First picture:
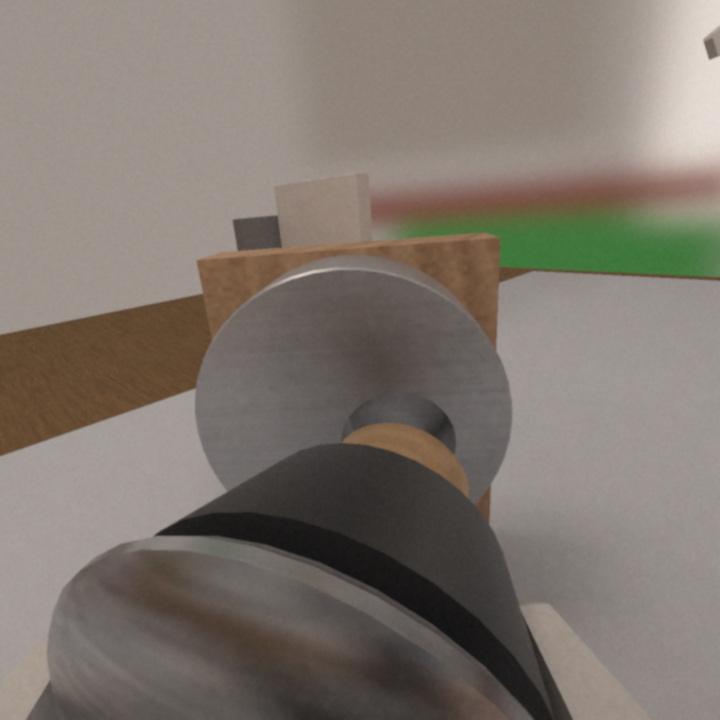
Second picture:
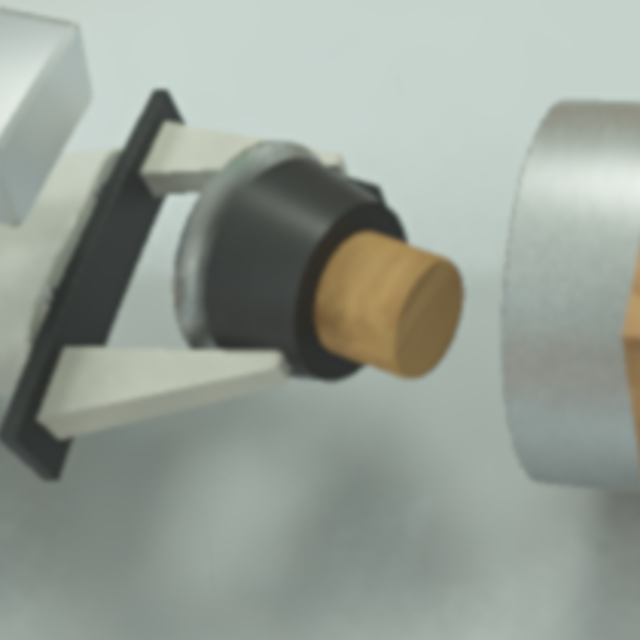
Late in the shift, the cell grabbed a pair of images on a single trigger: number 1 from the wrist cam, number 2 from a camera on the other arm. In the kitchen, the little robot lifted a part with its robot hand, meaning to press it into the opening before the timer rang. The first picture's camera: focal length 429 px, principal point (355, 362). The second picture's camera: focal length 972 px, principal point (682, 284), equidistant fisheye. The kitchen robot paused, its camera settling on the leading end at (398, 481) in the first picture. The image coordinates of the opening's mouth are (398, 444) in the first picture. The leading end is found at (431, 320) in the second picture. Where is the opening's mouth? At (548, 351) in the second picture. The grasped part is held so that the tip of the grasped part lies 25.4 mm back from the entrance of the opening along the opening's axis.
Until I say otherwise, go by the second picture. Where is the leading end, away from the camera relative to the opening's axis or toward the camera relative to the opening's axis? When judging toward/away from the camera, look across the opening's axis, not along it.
toward

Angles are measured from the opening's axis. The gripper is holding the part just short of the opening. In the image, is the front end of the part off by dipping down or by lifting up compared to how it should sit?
down

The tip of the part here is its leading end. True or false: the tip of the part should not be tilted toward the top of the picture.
False

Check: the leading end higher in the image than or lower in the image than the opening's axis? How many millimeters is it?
higher, 4.5 mm

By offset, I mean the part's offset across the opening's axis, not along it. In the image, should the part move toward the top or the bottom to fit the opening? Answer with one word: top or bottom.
bottom

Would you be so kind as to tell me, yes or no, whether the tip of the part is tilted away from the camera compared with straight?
No

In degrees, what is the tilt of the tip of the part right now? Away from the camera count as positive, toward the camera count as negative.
-9.2°
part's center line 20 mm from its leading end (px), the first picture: (369, 554)
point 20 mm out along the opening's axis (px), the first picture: (401, 493)
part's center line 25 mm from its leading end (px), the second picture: (341, 287)
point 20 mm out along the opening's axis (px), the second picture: (460, 343)
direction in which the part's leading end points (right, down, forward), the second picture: [0.92, 0.27, -0.27]
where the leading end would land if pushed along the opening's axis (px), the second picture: (544, 329)
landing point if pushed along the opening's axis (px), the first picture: (394, 421)

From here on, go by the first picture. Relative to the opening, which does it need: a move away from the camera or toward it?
away
